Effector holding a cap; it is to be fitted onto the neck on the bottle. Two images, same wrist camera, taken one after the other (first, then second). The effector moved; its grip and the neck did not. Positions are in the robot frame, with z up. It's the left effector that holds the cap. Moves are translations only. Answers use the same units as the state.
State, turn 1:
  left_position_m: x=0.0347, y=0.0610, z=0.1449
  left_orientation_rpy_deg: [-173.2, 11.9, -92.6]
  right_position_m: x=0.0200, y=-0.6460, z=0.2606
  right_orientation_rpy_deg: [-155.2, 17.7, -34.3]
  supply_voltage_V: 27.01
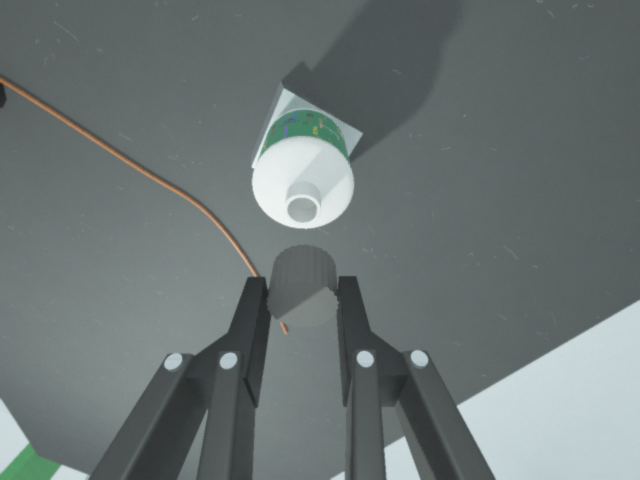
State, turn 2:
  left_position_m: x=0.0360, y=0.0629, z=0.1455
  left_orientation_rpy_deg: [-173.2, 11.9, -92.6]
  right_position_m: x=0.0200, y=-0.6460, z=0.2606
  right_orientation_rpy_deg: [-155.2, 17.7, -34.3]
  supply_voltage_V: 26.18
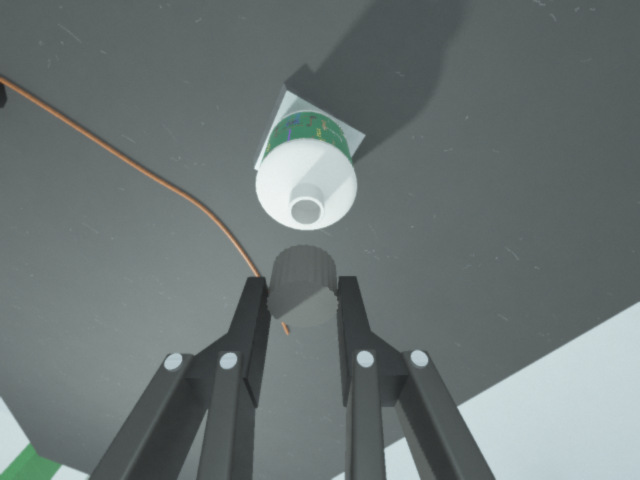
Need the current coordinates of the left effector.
x=0.0360, y=0.0629, z=0.1455
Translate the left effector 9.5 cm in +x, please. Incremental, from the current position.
x=0.0950, y=0.0000, z=0.0000
